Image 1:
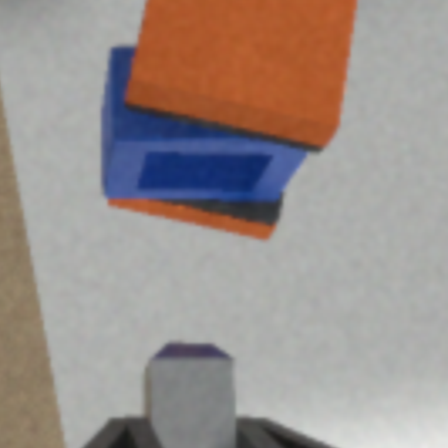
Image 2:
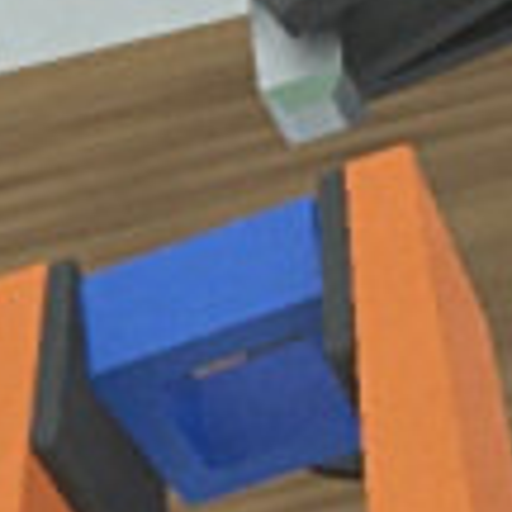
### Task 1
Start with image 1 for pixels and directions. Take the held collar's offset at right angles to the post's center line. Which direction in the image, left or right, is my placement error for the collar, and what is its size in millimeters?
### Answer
Right, 2.2 mm
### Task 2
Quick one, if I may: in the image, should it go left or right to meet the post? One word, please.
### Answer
left
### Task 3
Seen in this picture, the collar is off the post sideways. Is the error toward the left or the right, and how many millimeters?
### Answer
Toward the right, 2.2 mm
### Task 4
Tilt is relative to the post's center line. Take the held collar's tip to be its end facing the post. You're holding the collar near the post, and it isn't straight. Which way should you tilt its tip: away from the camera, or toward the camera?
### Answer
toward
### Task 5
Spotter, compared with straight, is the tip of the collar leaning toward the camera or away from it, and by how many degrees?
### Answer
Away from the camera, 3°
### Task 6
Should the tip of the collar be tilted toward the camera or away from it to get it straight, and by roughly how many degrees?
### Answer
Toward the camera, 3°
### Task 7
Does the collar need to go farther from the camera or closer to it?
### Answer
Closer to the camera, by 8.2 mm.
